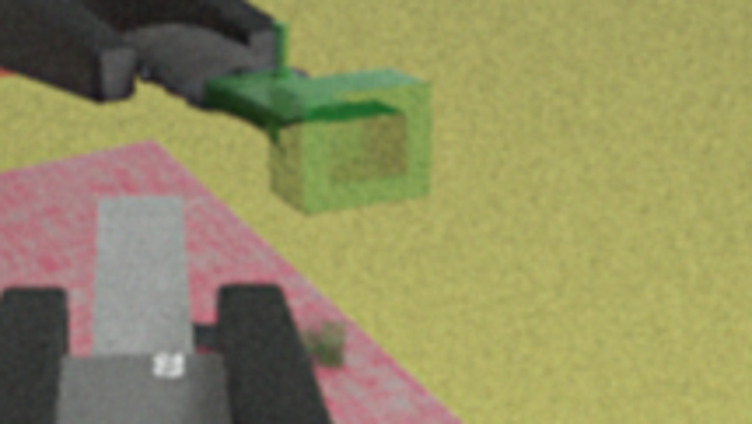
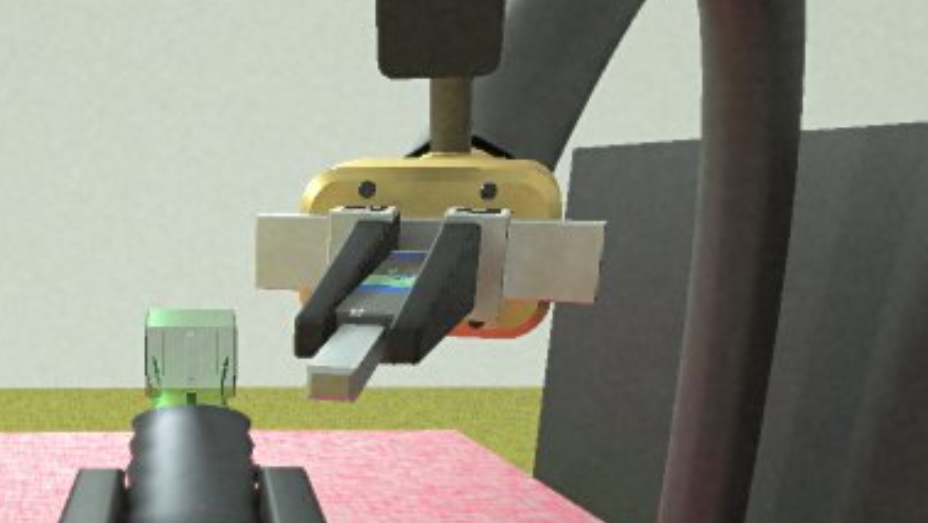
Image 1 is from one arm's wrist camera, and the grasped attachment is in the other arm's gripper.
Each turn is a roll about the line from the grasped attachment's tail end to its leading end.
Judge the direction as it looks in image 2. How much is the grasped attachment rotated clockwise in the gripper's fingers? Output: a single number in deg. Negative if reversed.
0
